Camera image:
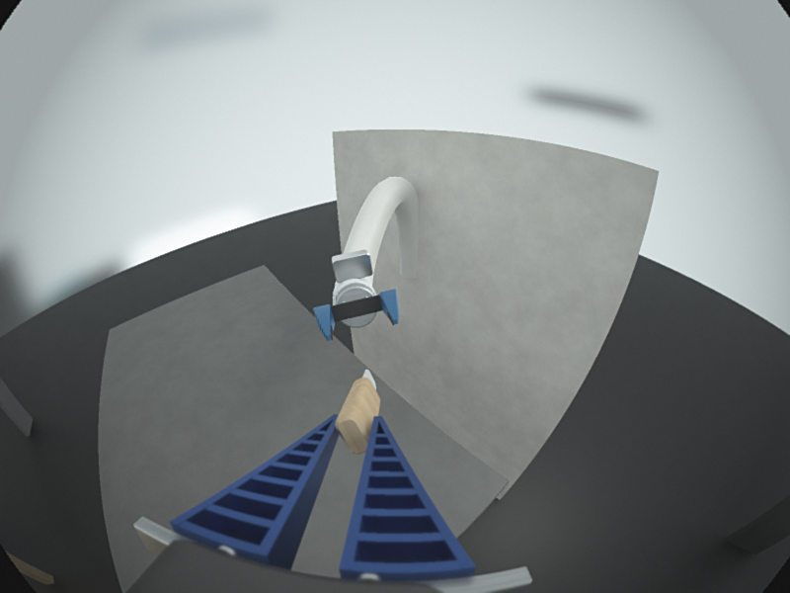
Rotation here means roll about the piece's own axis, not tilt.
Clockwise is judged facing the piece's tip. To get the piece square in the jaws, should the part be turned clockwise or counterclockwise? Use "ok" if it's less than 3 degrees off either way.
counterclockwise
